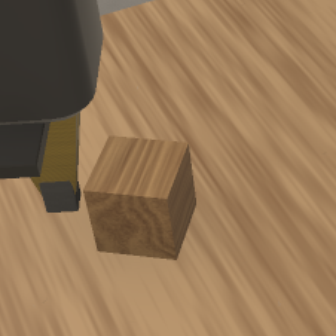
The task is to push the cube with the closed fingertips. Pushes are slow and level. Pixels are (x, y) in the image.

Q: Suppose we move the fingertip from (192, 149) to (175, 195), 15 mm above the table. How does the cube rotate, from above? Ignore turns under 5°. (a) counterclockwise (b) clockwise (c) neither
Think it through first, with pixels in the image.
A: In the image, it goes mostly down.
The center of mass is at (142, 197). Projected to the push's height, it's at (143, 201).
The push's line passes right of the center of mass.
Pushing down, right of the center of mass, turns it clockwise.
Answer: b
